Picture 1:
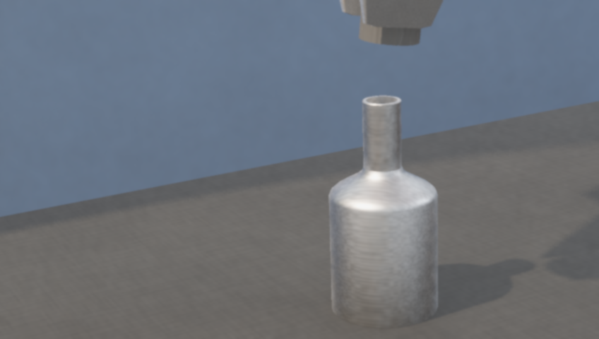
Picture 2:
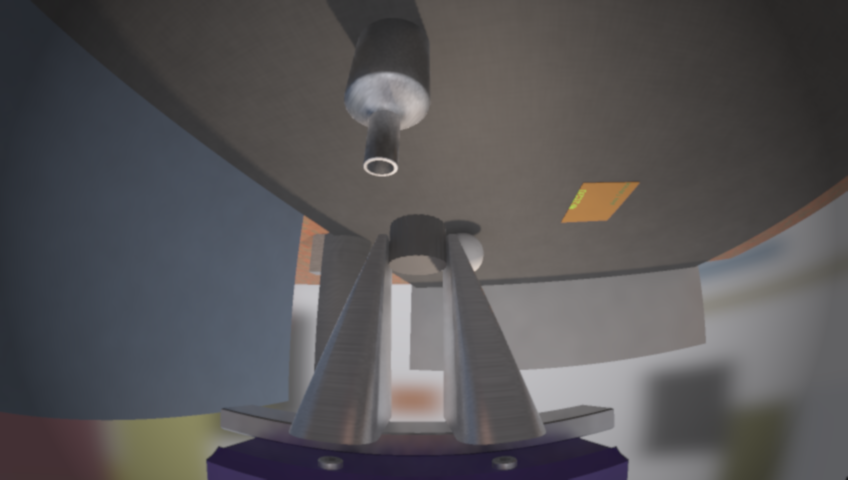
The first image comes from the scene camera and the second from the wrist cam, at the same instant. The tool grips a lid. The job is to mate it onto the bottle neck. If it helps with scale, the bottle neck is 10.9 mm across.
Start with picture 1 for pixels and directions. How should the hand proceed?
Tilt the lid's rear end 6 degrees left, pivoting on its leading end. Move the lid 2.2 mm left and 11.9 mm away from the camera. Then slide it straight on.
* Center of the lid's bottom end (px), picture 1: (389, 40)
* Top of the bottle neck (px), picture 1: (381, 100)
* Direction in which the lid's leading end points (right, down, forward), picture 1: [-0.07, 0.96, 0.28]
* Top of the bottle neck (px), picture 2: (380, 167)
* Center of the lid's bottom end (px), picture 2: (417, 227)
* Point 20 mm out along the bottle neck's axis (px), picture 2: (375, 227)
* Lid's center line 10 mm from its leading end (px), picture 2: (417, 259)
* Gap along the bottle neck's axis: 19.0 mm
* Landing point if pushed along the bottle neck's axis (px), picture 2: (419, 170)
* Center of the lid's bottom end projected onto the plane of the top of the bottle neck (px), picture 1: (389, 110)
